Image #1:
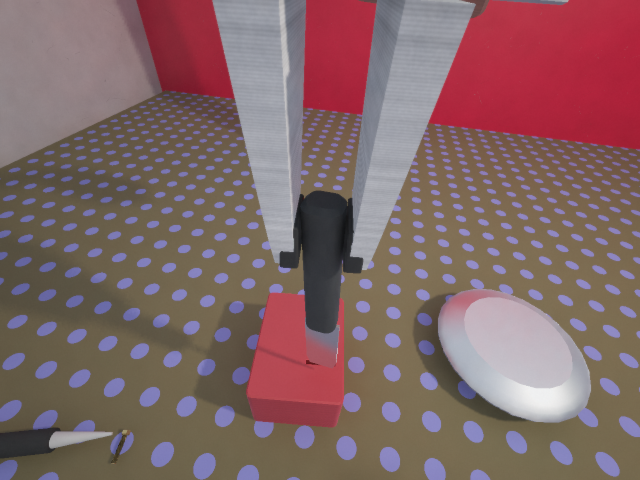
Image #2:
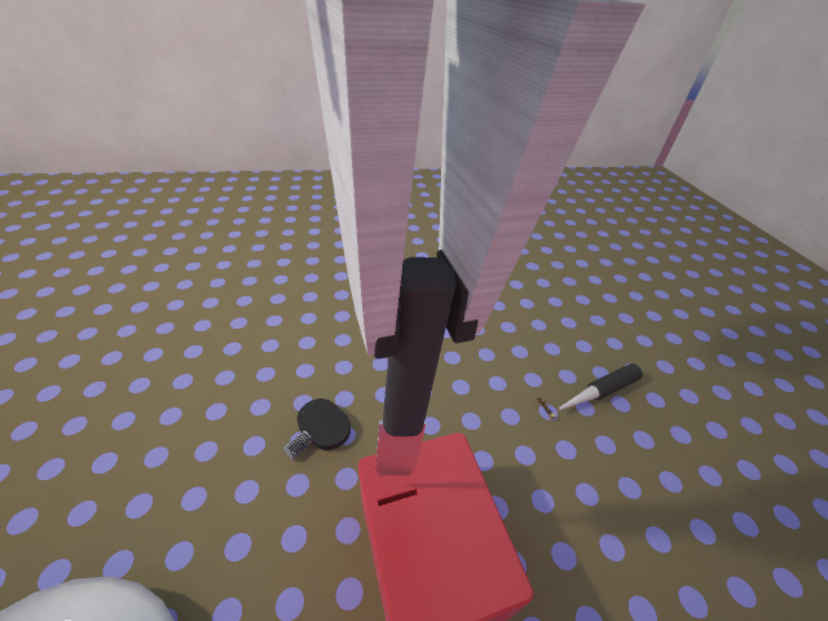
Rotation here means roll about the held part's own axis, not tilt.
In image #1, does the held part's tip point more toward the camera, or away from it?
away
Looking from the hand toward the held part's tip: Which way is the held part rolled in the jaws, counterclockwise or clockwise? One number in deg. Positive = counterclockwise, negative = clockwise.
-14
